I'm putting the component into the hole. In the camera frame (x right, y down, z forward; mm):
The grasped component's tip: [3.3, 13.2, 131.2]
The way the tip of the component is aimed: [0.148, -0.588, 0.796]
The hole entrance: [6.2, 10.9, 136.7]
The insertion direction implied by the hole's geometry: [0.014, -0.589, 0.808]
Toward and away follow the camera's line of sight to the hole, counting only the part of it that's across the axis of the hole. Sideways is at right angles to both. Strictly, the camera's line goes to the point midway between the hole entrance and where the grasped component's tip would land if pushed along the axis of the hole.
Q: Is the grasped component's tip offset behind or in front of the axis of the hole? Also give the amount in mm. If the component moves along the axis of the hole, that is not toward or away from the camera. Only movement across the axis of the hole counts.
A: 1.5 mm in front
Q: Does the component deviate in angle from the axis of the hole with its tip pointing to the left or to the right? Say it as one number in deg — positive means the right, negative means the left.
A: +8
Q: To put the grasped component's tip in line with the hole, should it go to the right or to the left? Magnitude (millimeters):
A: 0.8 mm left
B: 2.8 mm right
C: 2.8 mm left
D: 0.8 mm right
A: B
